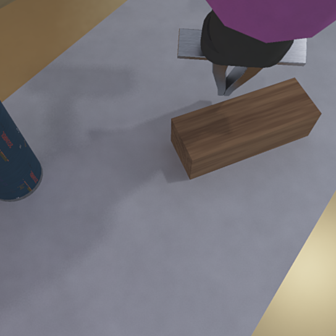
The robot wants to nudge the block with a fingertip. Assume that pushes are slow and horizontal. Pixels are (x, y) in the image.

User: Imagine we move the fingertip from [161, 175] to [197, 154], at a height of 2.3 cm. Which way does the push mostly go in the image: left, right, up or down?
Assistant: right

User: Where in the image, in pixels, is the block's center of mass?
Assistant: [243, 127]

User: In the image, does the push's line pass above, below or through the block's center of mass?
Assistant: Through it

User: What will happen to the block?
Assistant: It slides along with almost no turn.
